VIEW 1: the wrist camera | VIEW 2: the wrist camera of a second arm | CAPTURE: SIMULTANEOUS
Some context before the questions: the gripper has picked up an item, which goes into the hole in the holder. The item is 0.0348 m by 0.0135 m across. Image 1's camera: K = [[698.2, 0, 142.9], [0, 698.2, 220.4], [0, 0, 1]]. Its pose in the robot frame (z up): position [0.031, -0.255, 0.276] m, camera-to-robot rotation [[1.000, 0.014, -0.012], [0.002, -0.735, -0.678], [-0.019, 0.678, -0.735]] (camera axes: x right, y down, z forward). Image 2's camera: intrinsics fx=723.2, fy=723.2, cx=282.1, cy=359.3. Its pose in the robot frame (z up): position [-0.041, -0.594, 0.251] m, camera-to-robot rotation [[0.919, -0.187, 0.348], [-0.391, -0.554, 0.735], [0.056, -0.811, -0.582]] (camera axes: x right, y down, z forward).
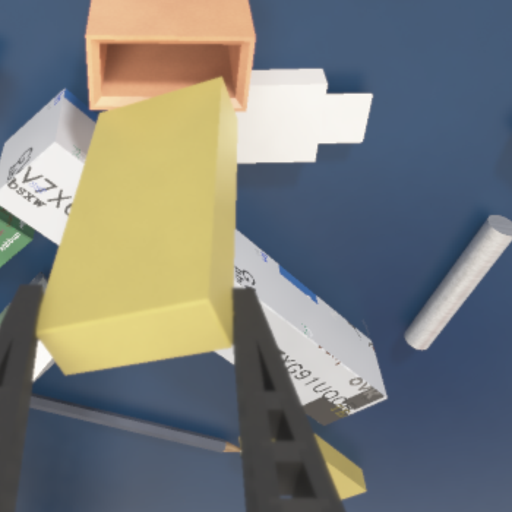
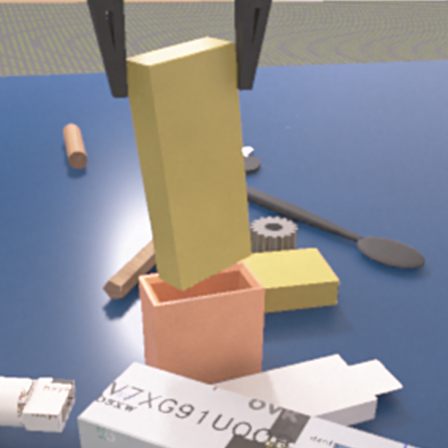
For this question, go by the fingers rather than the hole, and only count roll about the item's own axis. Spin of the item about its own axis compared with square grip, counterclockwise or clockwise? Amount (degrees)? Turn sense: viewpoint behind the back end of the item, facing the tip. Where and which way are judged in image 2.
Counterclockwise, 23°
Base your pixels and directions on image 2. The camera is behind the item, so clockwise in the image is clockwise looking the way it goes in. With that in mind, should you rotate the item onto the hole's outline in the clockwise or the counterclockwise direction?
Rotate it in the clockwise direction.
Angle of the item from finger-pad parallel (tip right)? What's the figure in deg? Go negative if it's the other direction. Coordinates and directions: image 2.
+6
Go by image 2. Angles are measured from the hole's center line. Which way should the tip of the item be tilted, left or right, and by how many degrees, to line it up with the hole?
Left, 6 degrees
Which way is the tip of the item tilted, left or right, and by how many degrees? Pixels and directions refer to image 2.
Right, 6 degrees
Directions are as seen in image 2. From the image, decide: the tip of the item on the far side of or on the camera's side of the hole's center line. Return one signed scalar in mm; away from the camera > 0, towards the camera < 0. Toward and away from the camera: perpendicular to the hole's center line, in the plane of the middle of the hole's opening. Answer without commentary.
-6.3
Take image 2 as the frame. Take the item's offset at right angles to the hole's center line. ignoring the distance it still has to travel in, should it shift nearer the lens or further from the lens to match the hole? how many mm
further from the lens, 6.3 mm
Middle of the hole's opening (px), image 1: [169, 75]
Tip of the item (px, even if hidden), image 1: [168, 115]
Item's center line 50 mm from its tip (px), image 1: [147, 239]
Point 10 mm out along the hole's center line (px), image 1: [169, 94]
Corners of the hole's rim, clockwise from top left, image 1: [98, 46], [241, 48], [236, 101], [101, 100]
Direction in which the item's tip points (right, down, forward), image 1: [0.12, -0.65, 0.75]
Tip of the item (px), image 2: [206, 268]
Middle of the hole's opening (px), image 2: [201, 282]
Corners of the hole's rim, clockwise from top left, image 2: [149, 279], [239, 265], [254, 285], [160, 300]
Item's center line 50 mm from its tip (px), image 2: [190, 138]
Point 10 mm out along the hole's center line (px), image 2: [201, 259]
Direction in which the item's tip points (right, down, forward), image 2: [0.05, 0.81, 0.59]
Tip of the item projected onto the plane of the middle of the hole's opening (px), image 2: [206, 290]
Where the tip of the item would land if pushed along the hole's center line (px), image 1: [168, 95]
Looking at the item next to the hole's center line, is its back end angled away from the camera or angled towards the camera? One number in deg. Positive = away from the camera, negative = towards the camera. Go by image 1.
-2
